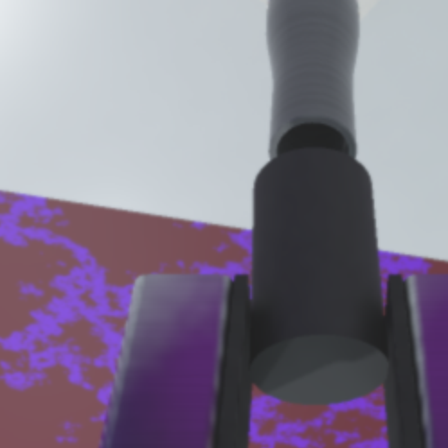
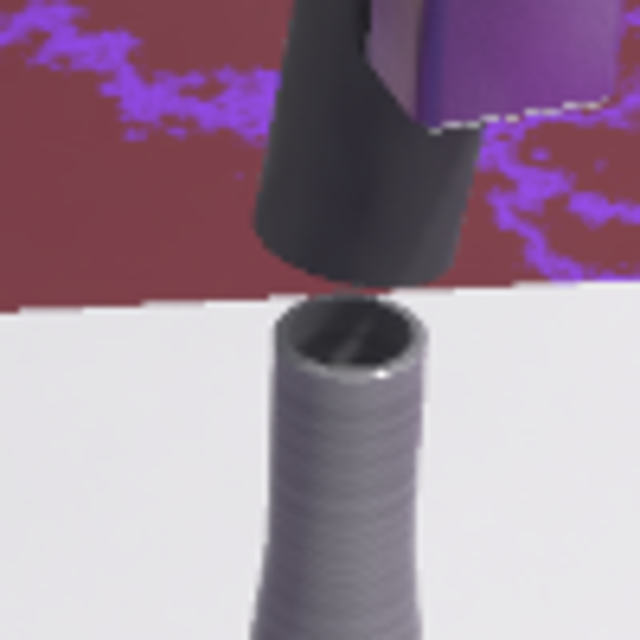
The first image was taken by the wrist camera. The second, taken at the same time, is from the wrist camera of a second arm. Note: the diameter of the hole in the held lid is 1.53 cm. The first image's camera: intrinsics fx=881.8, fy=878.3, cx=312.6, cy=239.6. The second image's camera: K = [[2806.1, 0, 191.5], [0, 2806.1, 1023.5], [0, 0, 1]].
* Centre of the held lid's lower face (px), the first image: (312, 187)
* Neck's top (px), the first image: (312, 152)
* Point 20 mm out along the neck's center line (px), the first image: (312, 235)
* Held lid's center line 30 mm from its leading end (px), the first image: (319, 360)
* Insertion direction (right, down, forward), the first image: [0.00, -0.66, 0.75]
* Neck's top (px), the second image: (349, 332)
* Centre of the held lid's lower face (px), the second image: (352, 240)
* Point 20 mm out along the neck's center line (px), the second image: (359, 126)
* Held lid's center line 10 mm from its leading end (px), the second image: (376, 132)
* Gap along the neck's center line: 9 mm
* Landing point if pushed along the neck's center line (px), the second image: (348, 333)
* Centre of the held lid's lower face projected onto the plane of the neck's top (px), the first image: (312, 152)

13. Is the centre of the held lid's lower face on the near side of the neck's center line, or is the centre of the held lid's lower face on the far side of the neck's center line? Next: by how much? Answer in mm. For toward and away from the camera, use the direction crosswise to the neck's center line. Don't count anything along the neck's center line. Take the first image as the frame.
0 mm

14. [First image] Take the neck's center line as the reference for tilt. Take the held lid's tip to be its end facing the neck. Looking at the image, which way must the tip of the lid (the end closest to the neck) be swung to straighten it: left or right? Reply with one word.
right

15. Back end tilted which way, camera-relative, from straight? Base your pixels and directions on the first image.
Away from the camera.
